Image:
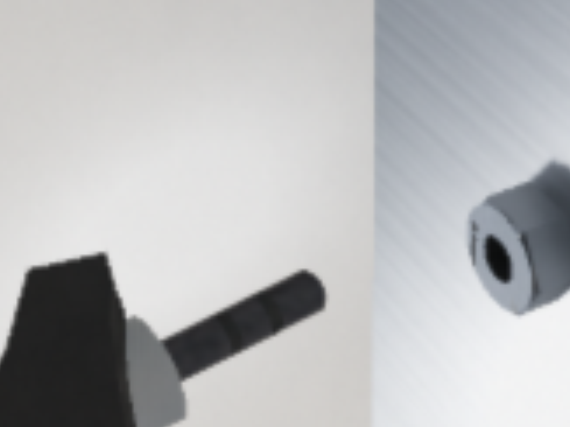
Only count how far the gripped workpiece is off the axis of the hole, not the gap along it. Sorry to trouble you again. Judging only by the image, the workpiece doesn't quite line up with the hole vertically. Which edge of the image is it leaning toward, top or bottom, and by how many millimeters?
Top, 2.9 mm

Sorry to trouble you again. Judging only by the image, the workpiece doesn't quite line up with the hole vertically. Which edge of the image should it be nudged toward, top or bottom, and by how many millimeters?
Bottom, 2.9 mm

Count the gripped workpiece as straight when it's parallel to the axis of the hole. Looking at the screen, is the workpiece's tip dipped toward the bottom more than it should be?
No

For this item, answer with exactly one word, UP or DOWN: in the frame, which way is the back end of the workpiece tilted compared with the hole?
DOWN
